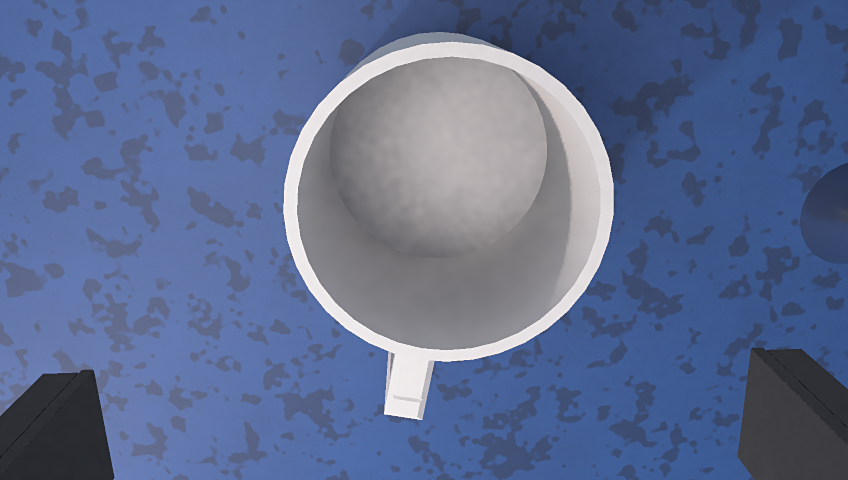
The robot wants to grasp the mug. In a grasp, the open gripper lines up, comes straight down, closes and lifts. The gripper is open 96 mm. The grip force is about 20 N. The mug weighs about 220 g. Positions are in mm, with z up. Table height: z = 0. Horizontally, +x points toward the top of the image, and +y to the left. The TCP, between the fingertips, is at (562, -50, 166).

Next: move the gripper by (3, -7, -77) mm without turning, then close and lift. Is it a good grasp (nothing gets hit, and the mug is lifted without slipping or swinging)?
No.

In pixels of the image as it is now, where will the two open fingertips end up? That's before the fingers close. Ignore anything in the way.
(258, 243) and (639, 230)

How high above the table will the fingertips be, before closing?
89 mm

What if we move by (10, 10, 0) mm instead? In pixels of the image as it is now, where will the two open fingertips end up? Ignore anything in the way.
(26, 365) and (683, 343)

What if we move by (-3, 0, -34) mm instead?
(179, 343) and (664, 327)

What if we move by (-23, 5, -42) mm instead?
(175, 411) and (619, 397)

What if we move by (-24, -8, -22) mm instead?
(211, 469) and (713, 452)

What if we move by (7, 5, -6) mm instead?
(85, 364) and (699, 344)

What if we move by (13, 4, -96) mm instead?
(229, 189) and (580, 178)
